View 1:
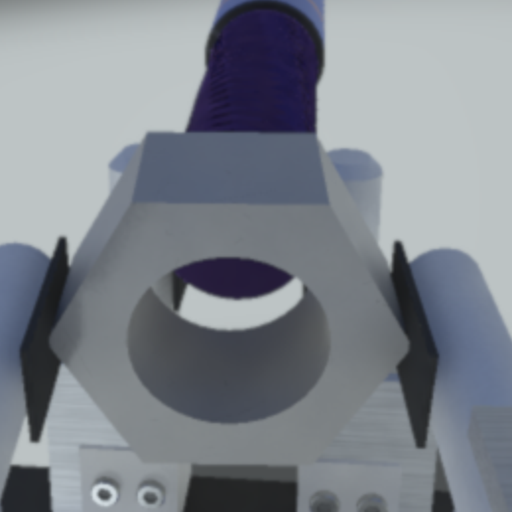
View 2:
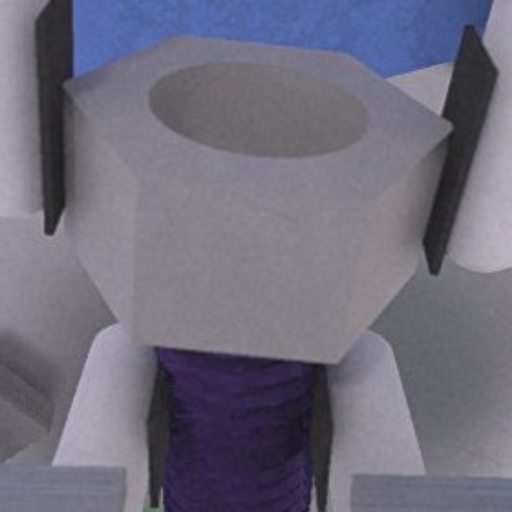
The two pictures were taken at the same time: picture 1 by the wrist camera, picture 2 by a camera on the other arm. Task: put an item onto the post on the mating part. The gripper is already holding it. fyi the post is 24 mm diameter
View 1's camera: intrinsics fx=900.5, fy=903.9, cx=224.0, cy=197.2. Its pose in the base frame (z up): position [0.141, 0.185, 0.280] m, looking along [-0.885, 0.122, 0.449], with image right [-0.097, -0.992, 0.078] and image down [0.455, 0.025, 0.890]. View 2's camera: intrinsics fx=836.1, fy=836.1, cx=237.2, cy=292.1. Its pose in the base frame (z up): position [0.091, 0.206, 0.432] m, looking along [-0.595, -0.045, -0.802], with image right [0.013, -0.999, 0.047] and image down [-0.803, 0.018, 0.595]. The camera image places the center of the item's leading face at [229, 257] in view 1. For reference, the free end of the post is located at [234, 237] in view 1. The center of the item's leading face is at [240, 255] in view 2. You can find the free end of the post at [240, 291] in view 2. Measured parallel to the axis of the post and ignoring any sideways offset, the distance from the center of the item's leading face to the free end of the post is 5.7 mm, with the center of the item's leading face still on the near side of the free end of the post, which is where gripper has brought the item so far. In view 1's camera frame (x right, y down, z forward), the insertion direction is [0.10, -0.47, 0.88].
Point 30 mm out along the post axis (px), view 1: [211, 367]
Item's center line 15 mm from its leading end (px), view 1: [229, 318]
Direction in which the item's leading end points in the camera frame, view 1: [0.01, -0.46, 0.89]
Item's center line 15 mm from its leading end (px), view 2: [253, 148]
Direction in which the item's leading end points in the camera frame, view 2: [-0.10, 0.80, 0.60]
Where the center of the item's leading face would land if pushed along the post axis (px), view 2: [240, 291]
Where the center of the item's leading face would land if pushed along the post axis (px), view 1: [233, 237]

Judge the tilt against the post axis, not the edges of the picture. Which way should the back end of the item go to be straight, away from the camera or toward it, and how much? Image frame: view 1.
Away from the camera, 2 degrees.

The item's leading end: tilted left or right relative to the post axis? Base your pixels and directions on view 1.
Left

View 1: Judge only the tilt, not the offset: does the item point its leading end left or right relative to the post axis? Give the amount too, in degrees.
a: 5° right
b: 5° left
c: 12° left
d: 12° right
b

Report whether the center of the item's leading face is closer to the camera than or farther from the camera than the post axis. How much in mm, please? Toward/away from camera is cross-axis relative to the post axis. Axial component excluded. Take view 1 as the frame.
0.0 mm

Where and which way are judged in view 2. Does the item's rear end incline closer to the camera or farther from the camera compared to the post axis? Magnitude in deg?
1° farther
